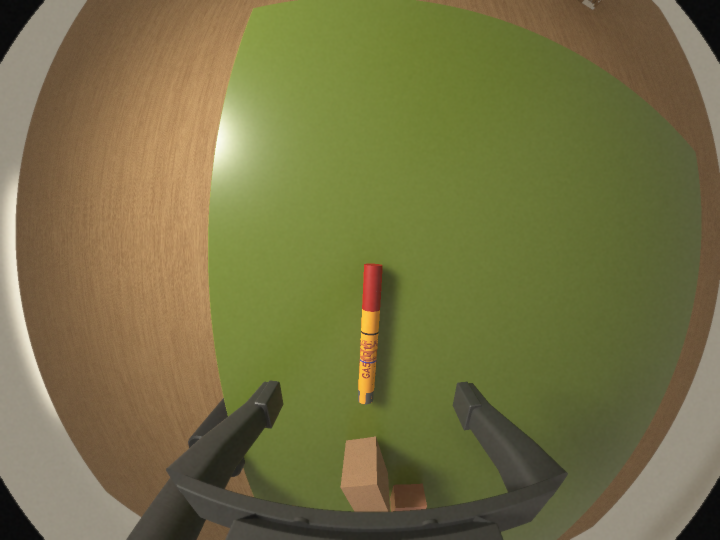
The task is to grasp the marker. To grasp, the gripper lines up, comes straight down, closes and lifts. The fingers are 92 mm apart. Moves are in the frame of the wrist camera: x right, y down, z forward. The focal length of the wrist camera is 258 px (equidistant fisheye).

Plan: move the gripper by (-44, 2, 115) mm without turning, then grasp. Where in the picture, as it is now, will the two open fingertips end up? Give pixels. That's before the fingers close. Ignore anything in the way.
(272, 339) and (366, 343)

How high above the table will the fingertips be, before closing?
7 mm

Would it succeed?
No

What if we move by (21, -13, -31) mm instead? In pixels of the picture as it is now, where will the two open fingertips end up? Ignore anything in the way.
(307, 403) and (521, 391)

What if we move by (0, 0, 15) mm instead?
(289, 382) and (445, 383)
